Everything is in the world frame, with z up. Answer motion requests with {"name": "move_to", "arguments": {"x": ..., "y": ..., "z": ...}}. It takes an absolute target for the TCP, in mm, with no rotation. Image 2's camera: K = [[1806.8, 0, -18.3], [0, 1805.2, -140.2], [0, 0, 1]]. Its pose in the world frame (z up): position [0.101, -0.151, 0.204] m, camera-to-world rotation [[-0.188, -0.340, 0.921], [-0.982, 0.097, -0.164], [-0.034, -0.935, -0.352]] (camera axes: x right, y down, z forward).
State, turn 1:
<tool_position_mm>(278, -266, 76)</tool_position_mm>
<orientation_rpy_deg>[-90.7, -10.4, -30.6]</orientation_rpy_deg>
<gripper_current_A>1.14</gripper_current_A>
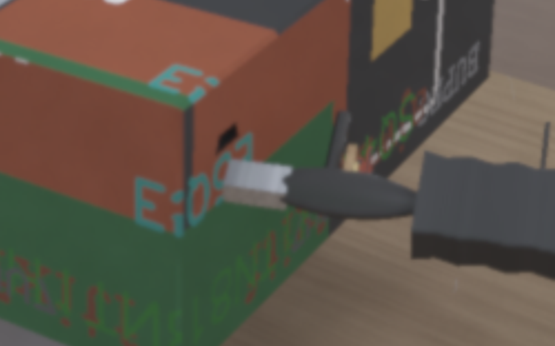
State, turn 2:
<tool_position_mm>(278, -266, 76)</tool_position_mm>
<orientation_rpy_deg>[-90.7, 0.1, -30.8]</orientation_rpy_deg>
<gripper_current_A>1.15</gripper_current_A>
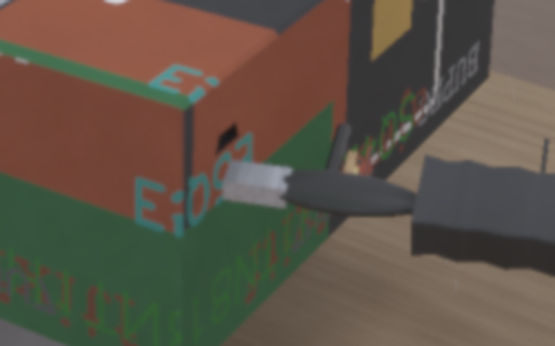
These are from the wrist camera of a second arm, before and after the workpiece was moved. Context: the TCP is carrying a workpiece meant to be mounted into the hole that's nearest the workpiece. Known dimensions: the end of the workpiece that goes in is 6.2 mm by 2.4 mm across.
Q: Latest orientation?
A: [-90.7, 0.1, -30.8]
